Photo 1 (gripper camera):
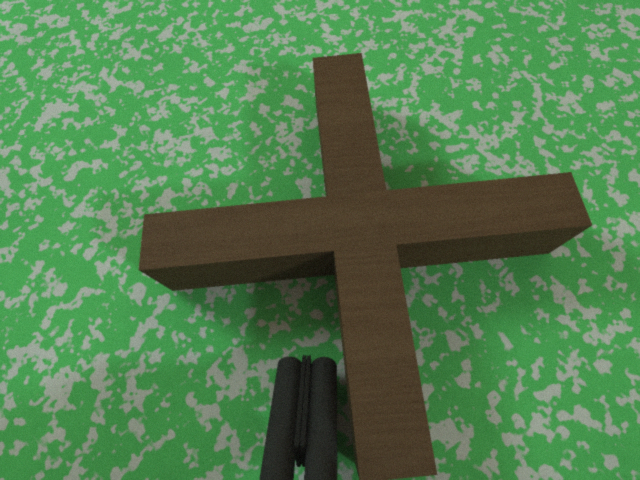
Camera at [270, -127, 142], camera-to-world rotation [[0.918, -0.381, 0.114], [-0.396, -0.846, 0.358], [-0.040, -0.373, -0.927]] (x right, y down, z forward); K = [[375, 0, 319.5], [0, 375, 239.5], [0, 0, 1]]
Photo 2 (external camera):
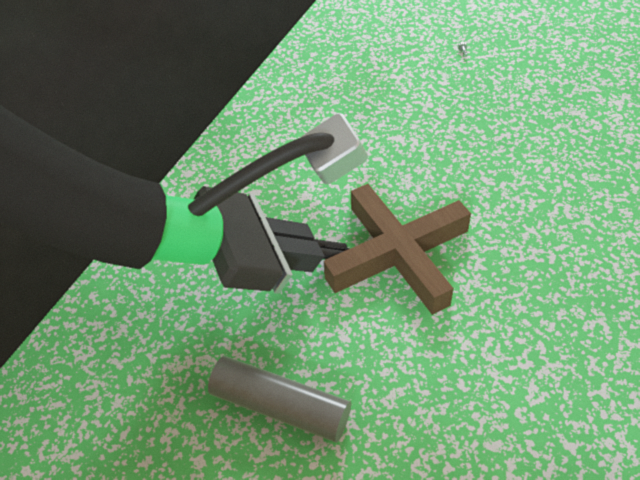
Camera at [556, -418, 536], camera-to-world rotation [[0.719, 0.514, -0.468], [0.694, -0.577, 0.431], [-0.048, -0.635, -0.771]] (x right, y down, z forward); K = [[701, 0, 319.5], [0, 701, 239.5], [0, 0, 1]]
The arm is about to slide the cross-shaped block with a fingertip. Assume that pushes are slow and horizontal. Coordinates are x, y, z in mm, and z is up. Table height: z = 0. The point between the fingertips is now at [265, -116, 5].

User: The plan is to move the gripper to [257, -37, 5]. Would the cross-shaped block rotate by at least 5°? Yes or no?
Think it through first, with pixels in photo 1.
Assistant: The push goes from [307, 365] to [219, 193].
In photo 1, it goes mostly up.
The center of mass is at [358, 235]. Projected to the push's height, it's at [357, 244].
The push's line passes left of the center of mass.
Pushing up, left of the center of mass, turns it clockwise.
Answer: Yes

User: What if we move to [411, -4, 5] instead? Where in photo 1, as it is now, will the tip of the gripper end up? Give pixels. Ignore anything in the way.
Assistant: [490, 27]
